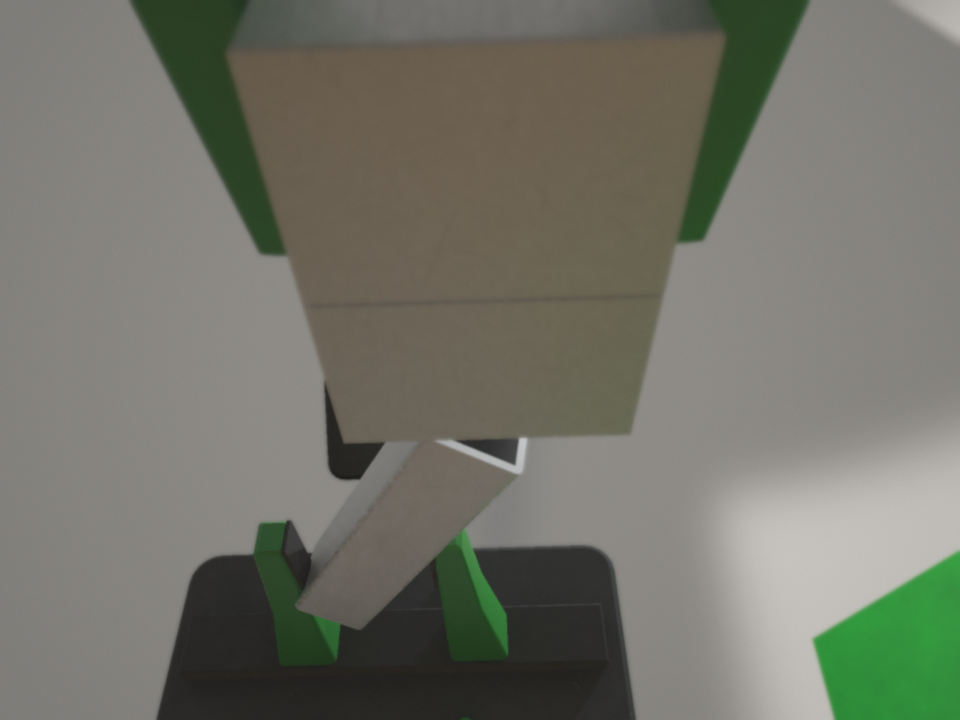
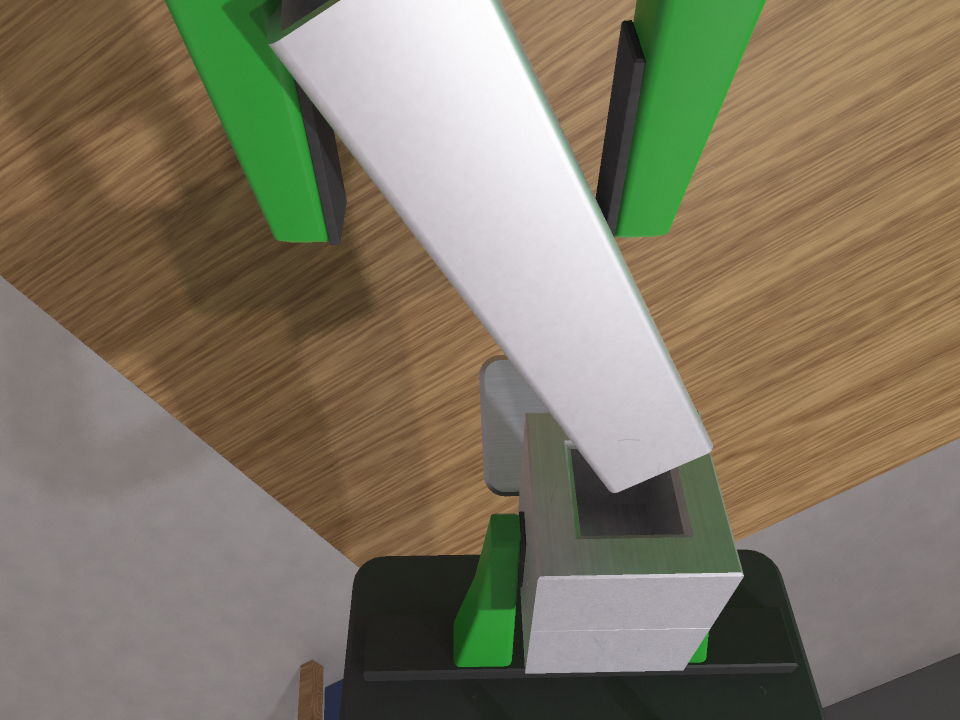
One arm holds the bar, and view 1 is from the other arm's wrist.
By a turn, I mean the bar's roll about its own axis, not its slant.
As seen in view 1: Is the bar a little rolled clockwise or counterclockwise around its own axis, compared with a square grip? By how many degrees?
Clockwise, 10.6°
